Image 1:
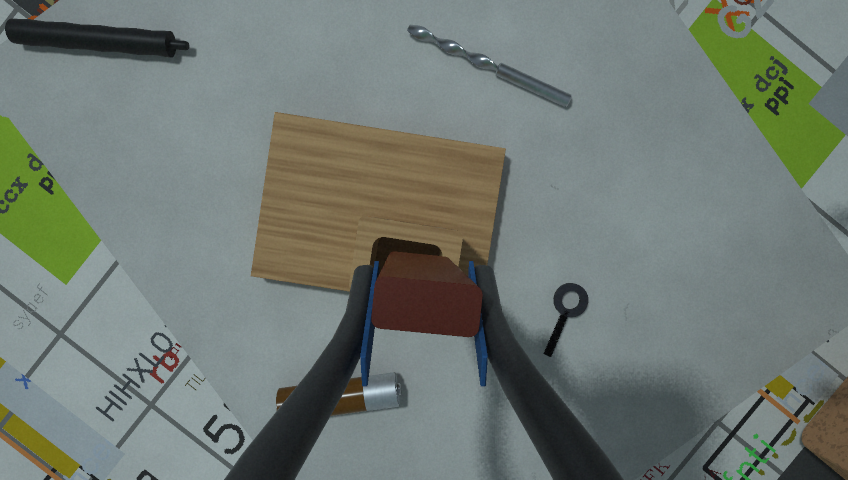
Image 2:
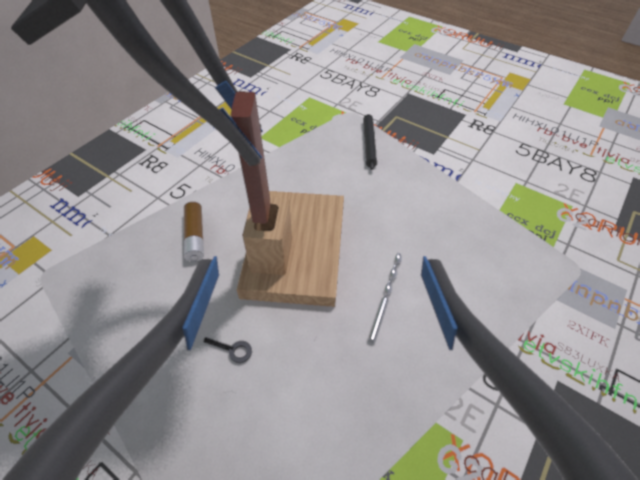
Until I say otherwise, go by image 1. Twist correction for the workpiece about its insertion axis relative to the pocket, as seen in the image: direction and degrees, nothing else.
clockwise 3°
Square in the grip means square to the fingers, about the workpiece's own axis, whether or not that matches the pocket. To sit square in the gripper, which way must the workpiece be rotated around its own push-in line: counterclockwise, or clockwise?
It must be rotated counterclockwise, by 6 degrees.
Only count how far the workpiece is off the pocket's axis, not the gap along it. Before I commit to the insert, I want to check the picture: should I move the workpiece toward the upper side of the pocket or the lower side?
Move it toward the upper side in the picture.
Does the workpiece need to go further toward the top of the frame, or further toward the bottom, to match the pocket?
Further toward the top
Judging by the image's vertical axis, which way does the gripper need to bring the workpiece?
Up
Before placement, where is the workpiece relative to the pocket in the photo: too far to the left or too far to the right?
It's too far to the right.
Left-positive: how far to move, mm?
4.3 mm
